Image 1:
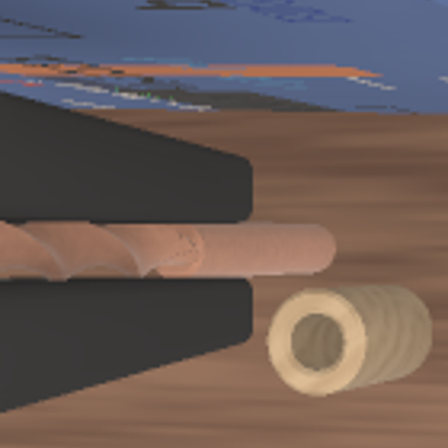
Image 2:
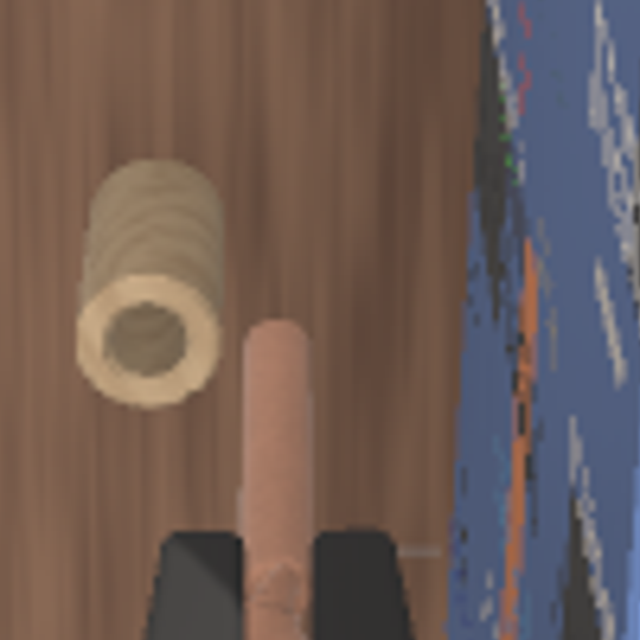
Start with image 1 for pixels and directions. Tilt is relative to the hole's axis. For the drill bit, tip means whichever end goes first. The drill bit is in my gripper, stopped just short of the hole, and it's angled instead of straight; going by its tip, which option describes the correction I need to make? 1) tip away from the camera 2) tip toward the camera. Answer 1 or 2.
2

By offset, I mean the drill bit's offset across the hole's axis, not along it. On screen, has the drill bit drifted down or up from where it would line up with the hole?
Up
